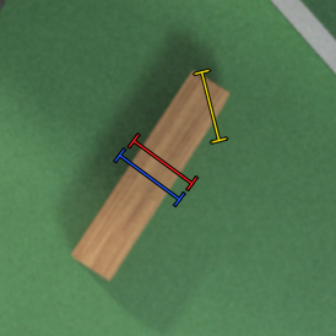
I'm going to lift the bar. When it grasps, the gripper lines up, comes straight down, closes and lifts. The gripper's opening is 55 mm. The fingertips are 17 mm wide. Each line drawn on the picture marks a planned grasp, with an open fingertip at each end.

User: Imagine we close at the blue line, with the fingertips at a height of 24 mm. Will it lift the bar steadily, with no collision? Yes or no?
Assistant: Yes
